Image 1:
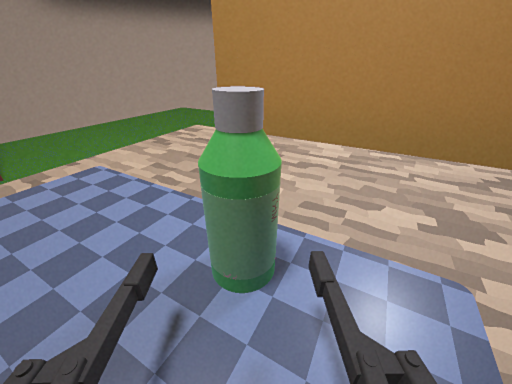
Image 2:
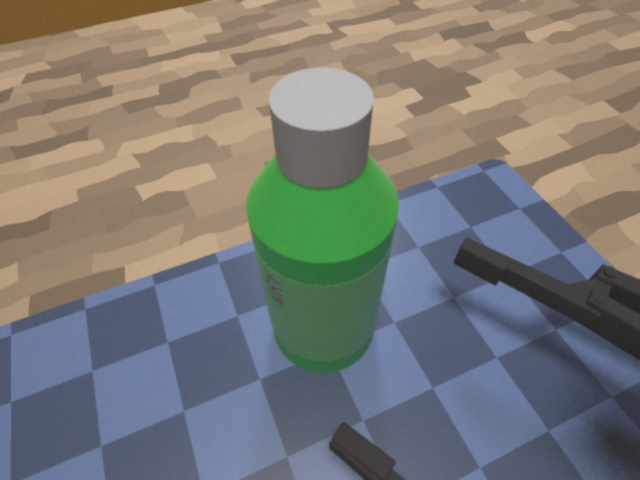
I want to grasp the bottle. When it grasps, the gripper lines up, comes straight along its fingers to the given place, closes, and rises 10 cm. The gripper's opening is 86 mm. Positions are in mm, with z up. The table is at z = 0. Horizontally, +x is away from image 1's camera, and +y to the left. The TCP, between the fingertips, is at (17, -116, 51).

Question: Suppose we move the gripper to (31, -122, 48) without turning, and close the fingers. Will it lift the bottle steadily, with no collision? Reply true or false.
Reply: false

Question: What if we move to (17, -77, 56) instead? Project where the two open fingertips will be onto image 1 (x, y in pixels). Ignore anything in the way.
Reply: (82, 254) and (240, 252)

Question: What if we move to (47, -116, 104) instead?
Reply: (156, 153) and (309, 153)

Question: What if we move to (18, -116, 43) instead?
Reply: (159, 271) and (307, 269)

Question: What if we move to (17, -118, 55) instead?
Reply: (157, 256) and (312, 254)

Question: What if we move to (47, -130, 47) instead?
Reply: (194, 233) and (319, 231)

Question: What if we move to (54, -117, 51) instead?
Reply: (176, 221) and (299, 220)

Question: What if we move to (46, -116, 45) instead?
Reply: (174, 235) and (299, 234)
